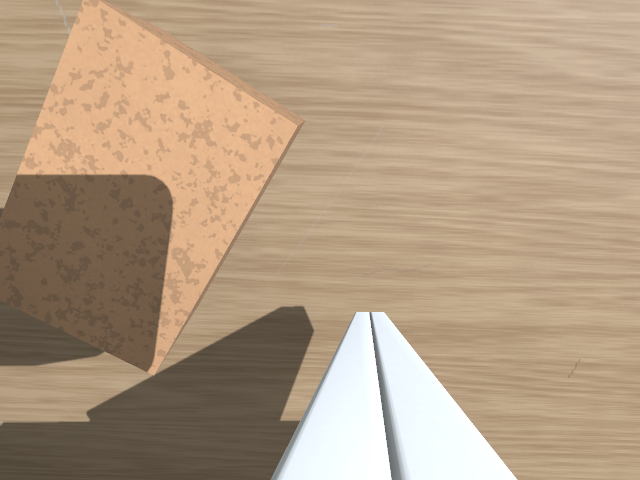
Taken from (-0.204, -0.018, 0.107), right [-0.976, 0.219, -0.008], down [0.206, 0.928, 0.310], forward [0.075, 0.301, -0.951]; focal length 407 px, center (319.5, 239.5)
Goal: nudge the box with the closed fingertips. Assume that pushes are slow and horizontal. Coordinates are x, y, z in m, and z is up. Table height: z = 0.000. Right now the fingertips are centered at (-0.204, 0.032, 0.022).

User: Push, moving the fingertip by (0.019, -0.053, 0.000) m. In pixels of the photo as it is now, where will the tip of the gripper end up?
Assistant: (224, 115)

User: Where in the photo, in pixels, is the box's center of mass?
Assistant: (158, 194)

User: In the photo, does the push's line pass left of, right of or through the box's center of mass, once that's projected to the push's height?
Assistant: Right of it

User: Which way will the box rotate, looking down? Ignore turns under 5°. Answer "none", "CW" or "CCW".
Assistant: CCW
